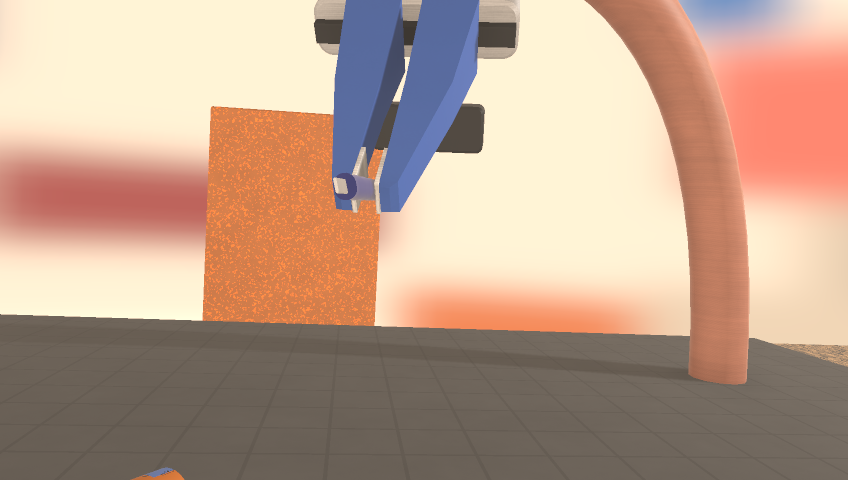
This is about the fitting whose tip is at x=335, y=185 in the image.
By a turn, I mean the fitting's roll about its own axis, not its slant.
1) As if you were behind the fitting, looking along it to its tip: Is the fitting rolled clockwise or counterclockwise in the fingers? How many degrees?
14° clockwise
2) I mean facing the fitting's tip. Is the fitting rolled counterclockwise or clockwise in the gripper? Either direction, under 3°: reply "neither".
Counterclockwise
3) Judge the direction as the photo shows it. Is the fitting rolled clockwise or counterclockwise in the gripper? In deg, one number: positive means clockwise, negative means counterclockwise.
-14
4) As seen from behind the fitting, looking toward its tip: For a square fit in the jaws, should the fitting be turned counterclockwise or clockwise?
Counterclockwise
